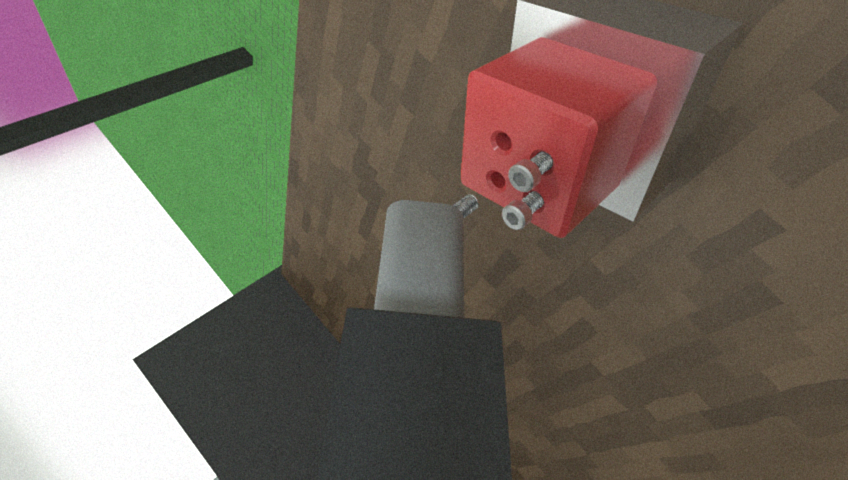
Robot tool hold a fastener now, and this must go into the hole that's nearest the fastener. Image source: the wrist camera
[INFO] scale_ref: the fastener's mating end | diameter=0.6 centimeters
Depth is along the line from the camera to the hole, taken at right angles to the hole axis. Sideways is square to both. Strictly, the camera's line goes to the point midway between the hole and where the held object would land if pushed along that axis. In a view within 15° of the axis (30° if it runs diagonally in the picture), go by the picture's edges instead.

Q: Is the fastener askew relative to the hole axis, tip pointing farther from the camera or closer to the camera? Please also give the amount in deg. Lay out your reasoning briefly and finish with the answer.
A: If it were straight, the fastener would be seen about 51° from end-on
It's seen about 51° from end-on
Its tail end leans 51 - 51 = 0°
Answer: 0 degrees
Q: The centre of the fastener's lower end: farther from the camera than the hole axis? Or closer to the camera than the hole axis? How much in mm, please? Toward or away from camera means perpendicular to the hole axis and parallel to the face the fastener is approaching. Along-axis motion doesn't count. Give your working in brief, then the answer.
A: Tip at (472,201), hole at (495,181)
Gap along the axis ≈ 12.8 mm
Pushed straight in, it lands at (494,185)
Its miss has a component of 2.8 px farther from the camera
Scale that way ≈ 1.89 px/mm
Offset = 2.8 / 1.89 = 1.5 mm
Answer: 1.5 mm farther
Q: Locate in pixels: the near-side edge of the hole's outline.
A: (501,177)
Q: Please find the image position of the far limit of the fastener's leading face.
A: (468,204)
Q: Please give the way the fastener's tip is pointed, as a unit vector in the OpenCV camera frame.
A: [0.69, -0.50, 0.52]
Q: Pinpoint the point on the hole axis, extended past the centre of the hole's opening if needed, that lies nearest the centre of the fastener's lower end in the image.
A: (473,197)
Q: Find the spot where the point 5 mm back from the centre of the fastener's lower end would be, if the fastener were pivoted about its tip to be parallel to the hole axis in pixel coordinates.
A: (463,208)
